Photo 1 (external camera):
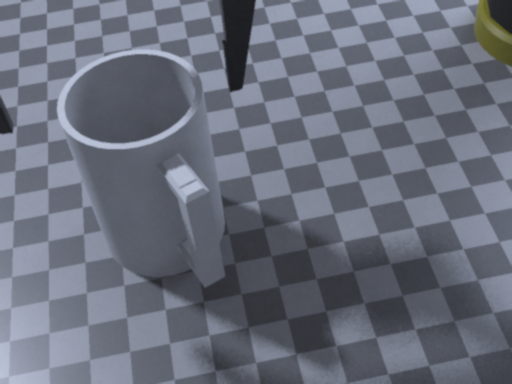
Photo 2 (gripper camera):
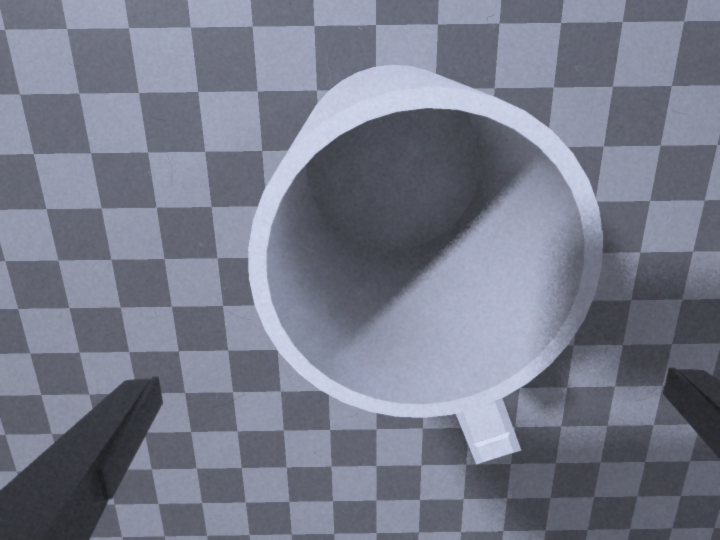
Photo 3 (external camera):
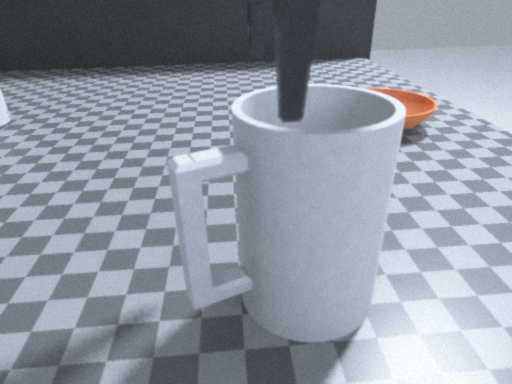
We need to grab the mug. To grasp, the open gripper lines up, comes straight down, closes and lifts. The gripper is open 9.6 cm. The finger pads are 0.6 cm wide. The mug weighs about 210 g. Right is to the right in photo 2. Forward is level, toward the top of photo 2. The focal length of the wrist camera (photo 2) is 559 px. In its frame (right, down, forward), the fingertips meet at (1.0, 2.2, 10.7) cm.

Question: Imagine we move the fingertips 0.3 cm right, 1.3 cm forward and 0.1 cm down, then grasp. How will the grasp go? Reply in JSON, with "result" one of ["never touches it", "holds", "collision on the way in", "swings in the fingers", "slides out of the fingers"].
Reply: {"result": "never touches it"}
